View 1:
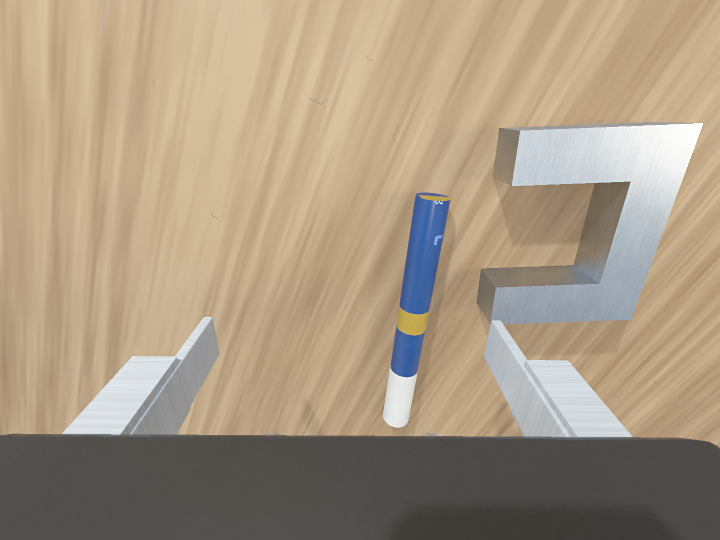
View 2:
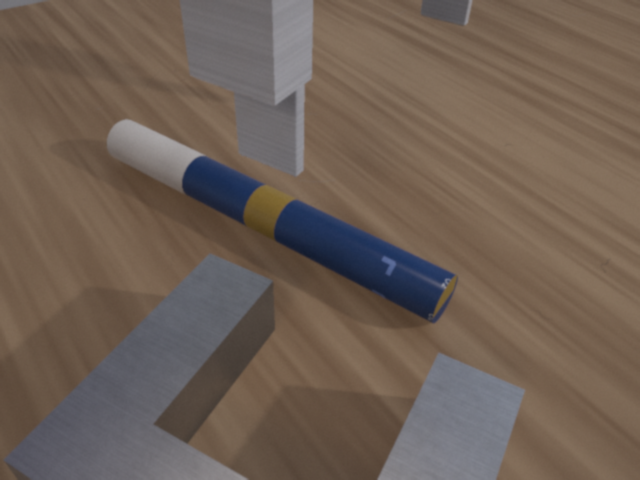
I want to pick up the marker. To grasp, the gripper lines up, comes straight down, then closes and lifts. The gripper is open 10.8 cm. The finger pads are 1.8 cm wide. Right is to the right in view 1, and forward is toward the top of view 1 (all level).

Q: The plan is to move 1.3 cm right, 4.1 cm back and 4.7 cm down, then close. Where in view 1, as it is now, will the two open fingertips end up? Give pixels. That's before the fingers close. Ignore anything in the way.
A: (283, 343) and (469, 345)

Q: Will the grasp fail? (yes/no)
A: no

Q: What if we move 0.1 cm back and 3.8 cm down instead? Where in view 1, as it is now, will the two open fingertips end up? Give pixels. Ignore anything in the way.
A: (245, 290) and (460, 293)

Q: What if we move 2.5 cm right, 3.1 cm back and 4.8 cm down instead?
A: (303, 328) and (492, 330)

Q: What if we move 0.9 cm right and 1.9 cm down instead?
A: (253, 309) and (491, 312)
